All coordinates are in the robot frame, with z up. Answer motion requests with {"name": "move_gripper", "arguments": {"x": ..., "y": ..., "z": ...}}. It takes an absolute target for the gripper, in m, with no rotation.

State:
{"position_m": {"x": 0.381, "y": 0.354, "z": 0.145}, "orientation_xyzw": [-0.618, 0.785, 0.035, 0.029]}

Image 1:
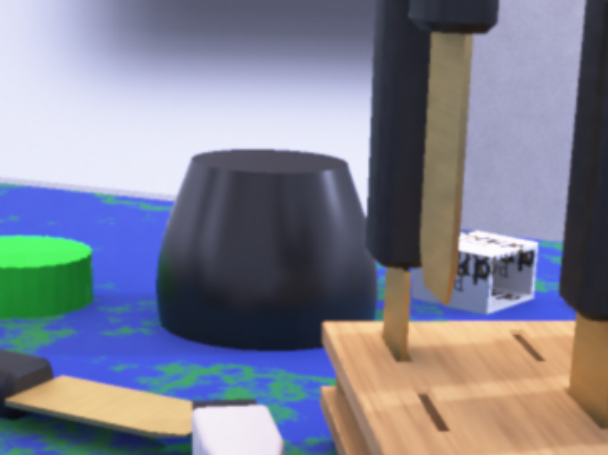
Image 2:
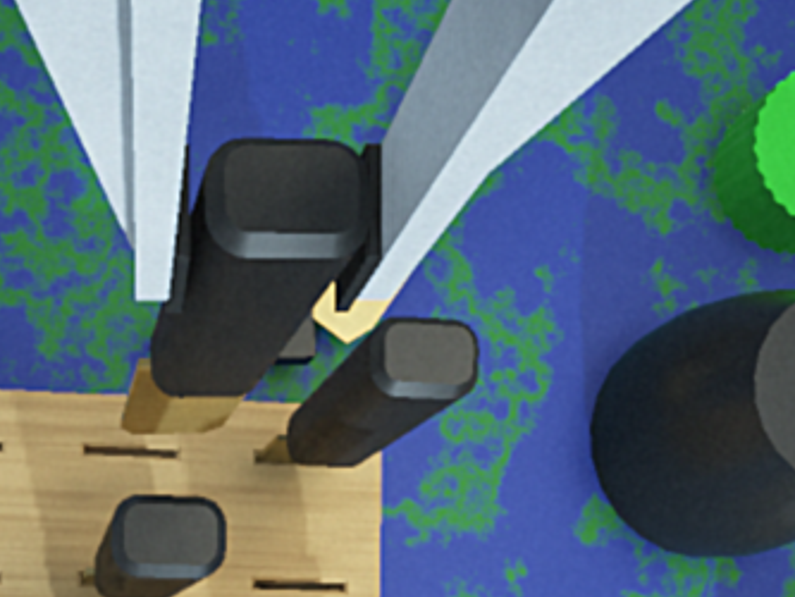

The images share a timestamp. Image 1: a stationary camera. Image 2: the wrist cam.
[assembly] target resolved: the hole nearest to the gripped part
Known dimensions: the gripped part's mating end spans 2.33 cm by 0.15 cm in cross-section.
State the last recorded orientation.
[-0.618, 0.785, 0.035, 0.029]
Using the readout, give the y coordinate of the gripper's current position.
0.354 m
